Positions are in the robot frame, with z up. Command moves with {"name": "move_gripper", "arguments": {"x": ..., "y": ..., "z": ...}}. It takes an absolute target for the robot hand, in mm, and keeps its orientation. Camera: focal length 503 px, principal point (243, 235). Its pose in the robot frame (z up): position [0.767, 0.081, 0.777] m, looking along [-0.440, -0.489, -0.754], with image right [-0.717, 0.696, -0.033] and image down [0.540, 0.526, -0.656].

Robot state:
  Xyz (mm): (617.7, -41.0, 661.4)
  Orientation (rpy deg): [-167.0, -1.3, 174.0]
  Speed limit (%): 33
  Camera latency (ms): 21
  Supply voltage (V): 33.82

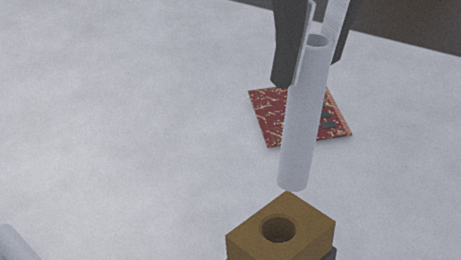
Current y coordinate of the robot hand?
-41.0
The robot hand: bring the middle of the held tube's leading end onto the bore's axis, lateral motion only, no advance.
{"name": "move_gripper", "arguments": {"x": 630.2, "y": -37.7, "z": 661.4}}
